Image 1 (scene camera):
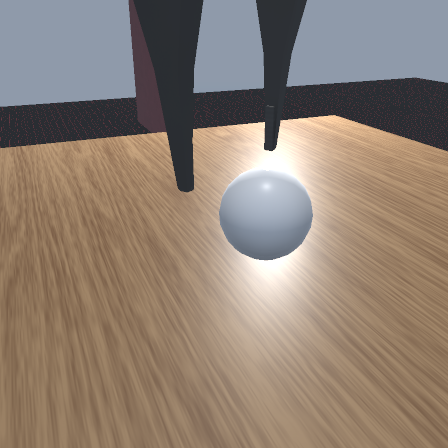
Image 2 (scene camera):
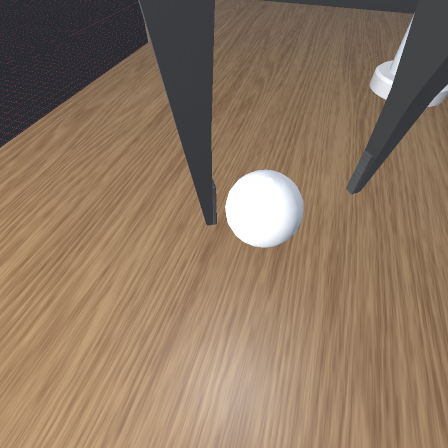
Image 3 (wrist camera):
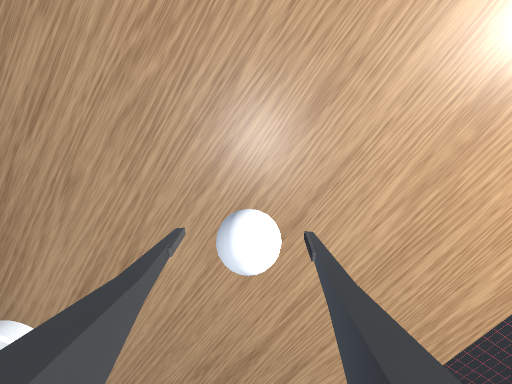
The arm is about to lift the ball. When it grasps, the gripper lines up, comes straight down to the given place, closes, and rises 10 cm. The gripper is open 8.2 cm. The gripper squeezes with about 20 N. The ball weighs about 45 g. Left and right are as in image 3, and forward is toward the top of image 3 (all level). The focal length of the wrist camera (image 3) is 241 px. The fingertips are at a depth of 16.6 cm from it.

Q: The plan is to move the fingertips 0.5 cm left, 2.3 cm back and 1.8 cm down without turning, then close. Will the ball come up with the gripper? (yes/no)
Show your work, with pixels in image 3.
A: Open fingertips: (188, 246) and (292, 249)
Their height above the table: 3.2 cm
Way in: clear.
The fingers overlap it by 2.0 cm from their tips.
Width at the pads: 5.0 cm
Once gripped, the pads press on it about 15° from head-on.
Weight: about 45 g
Center of mass: (248, 241), 0.3 cm horizontally from the middle of where it's gripped
The pads can hold that.
Answer: yes

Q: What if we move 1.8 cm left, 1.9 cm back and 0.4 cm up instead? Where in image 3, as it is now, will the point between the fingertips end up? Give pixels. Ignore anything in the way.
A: (218, 259)

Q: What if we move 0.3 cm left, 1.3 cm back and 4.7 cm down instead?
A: (244, 220)

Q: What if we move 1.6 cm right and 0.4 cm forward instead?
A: (267, 227)

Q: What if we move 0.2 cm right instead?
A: (247, 232)

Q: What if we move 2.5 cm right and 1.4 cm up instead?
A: (282, 244)

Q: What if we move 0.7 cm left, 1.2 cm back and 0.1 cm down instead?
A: (235, 247)

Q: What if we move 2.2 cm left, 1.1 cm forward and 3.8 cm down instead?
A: (220, 198)
